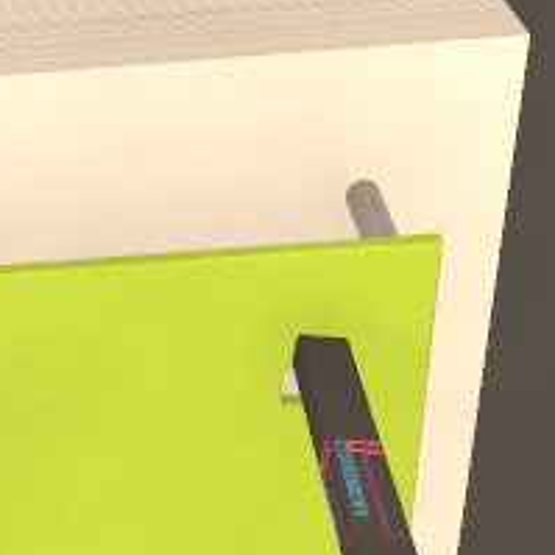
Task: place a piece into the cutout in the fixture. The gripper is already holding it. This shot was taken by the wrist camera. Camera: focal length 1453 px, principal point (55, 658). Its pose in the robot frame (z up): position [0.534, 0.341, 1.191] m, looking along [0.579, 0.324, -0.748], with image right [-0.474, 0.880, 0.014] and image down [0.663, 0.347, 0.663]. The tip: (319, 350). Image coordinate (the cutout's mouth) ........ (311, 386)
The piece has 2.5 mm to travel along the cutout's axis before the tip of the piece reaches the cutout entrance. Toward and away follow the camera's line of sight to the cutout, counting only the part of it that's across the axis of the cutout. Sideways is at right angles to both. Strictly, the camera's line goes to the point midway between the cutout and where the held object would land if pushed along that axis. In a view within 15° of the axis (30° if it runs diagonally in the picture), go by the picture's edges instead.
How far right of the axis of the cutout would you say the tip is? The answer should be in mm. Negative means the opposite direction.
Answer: 2.4

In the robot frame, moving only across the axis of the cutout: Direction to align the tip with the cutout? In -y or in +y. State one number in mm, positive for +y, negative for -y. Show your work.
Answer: Move right ≈ -2.4 mm, along [-0.75, 0.66, 0.00]
Move away from the camera ≈ 6.8 mm, along [0.66, 0.75, 0.00]
y: -2.4 × 0.66 + 6.8 × 0.75 = 3.5 mm
So: 3.5

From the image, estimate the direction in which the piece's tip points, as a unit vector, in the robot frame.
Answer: [0.00, 0.01, -1.00]

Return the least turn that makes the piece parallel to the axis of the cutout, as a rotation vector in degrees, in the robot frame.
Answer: [0, 0, 0]

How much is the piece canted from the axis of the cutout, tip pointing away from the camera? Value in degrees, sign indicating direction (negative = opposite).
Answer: 1

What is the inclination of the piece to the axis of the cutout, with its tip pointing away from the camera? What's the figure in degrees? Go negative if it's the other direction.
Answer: 1

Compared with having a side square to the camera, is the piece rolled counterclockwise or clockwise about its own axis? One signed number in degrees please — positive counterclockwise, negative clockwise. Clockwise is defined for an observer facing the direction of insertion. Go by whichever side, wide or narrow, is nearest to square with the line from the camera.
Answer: -26

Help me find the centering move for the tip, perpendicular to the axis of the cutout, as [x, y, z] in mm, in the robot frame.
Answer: [6.4, 3.5, 0.0]

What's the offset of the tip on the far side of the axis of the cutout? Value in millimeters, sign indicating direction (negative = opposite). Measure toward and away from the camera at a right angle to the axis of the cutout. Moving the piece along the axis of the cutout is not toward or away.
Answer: -6.8

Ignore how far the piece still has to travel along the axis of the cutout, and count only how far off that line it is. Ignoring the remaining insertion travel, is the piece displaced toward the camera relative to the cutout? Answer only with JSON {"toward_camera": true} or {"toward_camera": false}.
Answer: {"toward_camera": true}
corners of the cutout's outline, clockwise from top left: (283, 371), (340, 367), (338, 402), (282, 406)
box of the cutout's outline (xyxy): [282, 367, 340, 406]
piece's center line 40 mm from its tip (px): (369, 521)
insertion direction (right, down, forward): [-0.01, -0.66, 0.75]
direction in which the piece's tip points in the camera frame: [-0.01, -0.66, 0.75]
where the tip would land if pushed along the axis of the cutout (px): (316, 341)
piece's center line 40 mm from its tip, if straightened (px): (370, 523)
